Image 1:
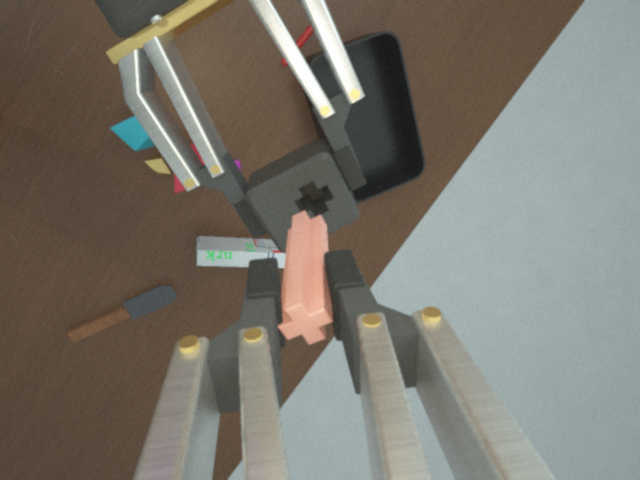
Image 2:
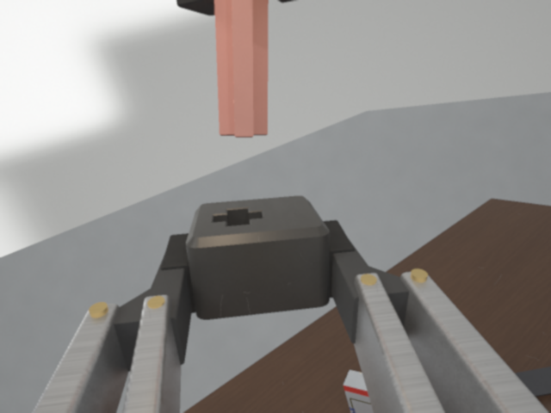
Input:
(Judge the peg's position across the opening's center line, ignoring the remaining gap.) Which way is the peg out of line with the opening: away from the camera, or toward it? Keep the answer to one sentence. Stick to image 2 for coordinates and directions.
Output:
It is out of line toward the camera.

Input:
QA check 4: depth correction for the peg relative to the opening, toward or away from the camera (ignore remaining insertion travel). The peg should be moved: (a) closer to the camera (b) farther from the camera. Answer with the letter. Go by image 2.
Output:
b

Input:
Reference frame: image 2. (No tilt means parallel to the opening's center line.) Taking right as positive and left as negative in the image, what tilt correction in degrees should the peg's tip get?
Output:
4°

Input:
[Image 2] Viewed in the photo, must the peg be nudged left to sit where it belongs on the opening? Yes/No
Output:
Yes
